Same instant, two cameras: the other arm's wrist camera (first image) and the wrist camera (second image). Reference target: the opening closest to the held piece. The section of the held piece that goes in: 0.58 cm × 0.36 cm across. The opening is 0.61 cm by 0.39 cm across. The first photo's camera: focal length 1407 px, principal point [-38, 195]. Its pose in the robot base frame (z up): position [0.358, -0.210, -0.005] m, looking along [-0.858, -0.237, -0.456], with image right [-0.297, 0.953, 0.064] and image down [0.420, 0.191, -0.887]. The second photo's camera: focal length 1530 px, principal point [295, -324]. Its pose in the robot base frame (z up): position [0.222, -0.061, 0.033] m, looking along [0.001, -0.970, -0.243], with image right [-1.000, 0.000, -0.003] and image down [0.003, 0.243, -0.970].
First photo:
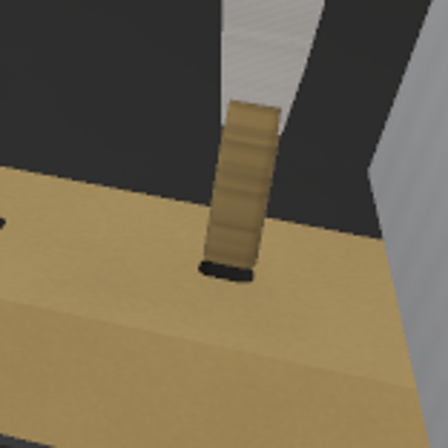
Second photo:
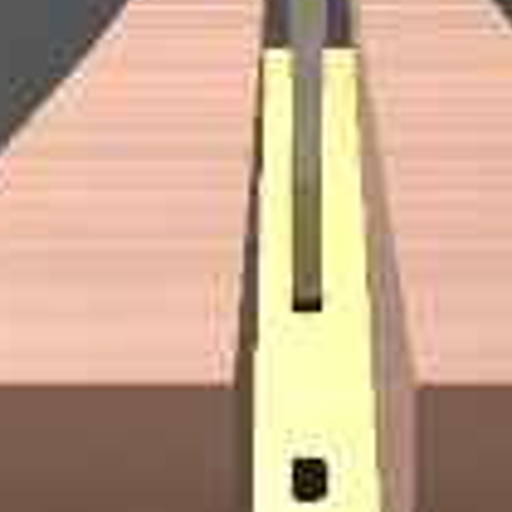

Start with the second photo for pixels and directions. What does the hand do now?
It's lined up and straight, so slide it straight in.
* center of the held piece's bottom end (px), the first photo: [229, 258]
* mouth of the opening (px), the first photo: [226, 271]
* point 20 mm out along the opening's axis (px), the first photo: [255, 104]
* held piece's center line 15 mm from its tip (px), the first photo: [251, 133]
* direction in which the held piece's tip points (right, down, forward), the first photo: [-0.06, 0.89, 0.45]
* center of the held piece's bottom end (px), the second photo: [306, 285]
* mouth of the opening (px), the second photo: [306, 296]
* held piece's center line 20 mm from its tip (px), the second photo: [306, 131]
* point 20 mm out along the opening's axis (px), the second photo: [306, 144]
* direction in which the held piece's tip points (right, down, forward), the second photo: [0.00, 0.97, 0.24]
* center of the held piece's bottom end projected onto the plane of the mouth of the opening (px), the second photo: [306, 297]
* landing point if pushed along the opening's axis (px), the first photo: [227, 271]
